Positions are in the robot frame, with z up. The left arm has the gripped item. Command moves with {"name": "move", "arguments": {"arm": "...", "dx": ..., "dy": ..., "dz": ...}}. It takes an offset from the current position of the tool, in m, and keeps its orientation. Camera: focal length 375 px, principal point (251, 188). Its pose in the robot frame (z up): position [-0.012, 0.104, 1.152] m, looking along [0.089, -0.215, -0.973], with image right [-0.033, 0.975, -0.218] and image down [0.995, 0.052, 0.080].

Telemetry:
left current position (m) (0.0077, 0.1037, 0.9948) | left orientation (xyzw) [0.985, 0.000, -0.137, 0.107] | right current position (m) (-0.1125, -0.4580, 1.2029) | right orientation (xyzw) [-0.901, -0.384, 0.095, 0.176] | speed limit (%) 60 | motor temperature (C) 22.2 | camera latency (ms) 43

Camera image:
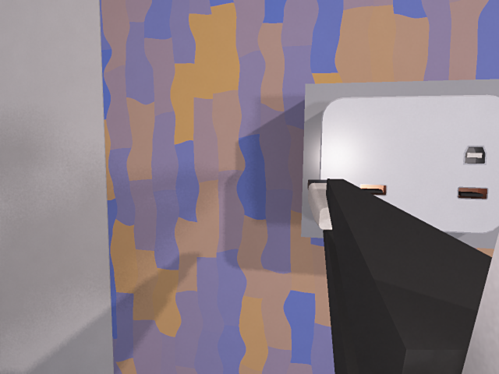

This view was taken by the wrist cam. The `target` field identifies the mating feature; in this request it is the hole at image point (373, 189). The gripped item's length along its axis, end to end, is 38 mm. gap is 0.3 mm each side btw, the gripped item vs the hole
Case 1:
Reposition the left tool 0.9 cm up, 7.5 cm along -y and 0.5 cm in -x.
{"name": "move", "arguments": {"arm": "left", "dx": -0.0050, "dy": -0.0750, "dz": 0.0090}}
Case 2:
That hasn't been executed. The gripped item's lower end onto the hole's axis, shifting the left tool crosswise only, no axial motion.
{"name": "move", "arguments": {"arm": "left", "dx": 0.0031, "dy": 0.0260, "dz": 0.0000}}
